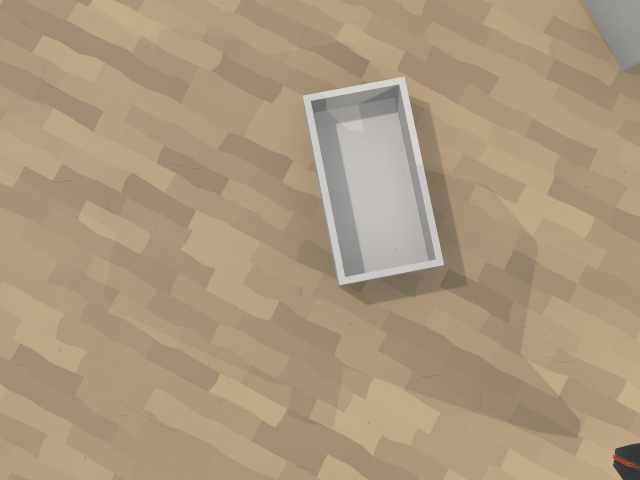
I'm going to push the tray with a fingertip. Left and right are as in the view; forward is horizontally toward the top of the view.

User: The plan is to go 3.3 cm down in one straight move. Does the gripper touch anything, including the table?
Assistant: Yes
